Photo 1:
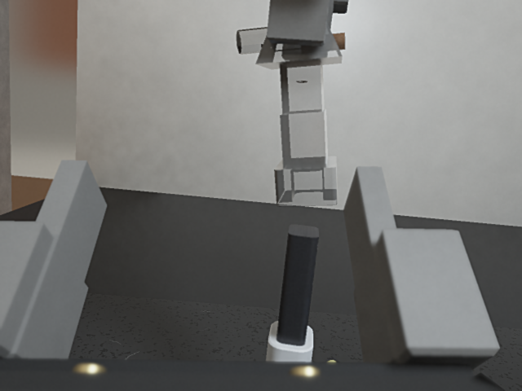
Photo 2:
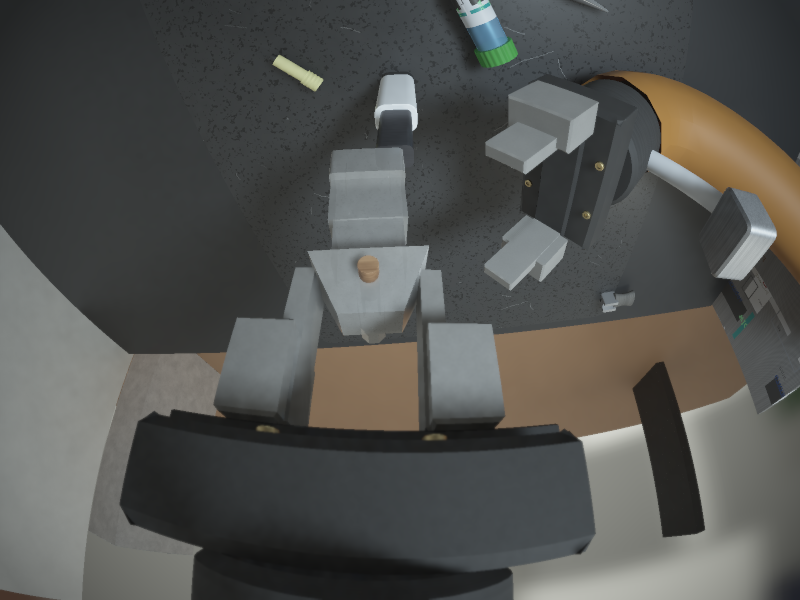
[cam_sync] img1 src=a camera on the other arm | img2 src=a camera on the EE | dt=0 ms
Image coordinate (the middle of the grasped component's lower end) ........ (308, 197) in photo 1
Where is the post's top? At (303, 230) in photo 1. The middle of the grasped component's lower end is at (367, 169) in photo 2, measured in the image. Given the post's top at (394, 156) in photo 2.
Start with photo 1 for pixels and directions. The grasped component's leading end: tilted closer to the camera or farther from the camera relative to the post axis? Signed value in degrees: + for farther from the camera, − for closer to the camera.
4
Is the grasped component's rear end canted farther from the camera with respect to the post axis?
No
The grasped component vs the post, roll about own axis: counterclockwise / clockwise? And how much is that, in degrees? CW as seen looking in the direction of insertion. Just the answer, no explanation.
4 degrees clockwise
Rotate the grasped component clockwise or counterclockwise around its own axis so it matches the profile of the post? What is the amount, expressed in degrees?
4 degrees counterclockwise
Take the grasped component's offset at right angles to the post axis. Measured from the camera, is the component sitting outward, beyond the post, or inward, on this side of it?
Outward
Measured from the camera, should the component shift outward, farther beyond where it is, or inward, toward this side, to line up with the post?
Inward
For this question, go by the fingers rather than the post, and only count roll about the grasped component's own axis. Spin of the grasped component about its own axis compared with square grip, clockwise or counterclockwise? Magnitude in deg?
0 degrees
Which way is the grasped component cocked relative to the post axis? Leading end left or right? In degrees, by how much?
9 degrees right
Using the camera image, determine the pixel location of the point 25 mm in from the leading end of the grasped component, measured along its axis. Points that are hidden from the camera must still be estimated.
(305, 137)
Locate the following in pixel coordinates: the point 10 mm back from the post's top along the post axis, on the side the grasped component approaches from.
(306, 206)
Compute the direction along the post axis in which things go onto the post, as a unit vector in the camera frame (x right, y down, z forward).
[-0.10, 0.98, 0.18]
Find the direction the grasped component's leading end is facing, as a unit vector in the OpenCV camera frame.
[0.07, 0.97, 0.23]
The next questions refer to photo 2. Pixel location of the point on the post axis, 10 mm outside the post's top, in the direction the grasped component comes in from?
(394, 167)
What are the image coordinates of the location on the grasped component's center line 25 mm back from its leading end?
(368, 211)
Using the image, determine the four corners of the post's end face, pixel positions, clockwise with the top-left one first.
(374, 146), (413, 144), (414, 167), (376, 168)
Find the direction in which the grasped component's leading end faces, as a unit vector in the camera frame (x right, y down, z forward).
[-0.07, -0.87, 0.49]
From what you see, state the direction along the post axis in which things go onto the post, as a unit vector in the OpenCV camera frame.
[0.01, -0.78, 0.62]
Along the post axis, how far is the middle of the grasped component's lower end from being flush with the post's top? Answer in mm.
12 mm
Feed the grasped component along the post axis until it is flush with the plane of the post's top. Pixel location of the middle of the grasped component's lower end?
(369, 156)
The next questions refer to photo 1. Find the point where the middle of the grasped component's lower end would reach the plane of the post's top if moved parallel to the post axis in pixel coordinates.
(305, 224)
